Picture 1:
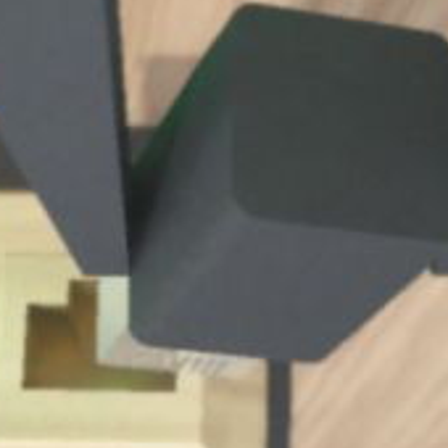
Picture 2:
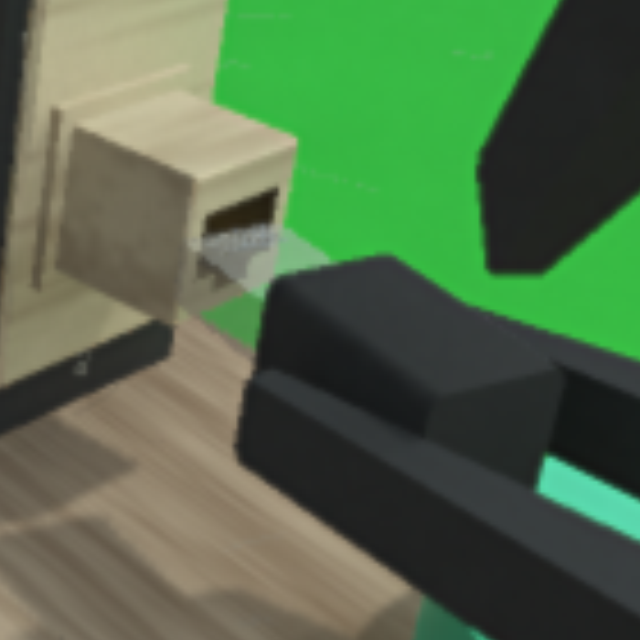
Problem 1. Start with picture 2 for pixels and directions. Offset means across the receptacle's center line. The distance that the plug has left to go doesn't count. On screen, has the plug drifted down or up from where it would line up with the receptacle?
Down
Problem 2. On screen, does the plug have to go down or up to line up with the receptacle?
Up
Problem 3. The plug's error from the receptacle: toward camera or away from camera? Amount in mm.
Toward camera, 4.6 mm.
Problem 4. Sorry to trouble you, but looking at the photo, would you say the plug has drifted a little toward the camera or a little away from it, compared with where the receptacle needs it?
toward
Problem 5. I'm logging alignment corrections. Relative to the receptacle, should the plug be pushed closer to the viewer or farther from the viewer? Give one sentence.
It should be pushed farther from the viewer.
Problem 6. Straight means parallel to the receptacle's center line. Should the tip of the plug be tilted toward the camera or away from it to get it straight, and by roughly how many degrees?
Toward the camera, 15°
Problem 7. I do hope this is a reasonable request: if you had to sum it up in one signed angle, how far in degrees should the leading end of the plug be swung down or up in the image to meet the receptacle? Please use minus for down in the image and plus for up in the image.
-8°
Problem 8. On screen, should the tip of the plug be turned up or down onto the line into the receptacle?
down
